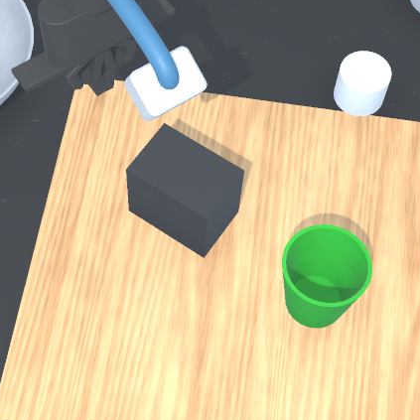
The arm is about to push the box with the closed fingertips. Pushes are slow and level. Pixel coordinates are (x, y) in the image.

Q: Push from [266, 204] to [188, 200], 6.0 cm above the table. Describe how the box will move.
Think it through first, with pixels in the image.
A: In the image, it goes mostly left.
The center of mass is at [184, 191]. Projected to the push's height, it's at [184, 180].
The push's line passes below the center of mass.
Pushing left, below the center of mass, turns it clockwise.
Answer: It slides, and turns clockwise by about 25° (seen from above).
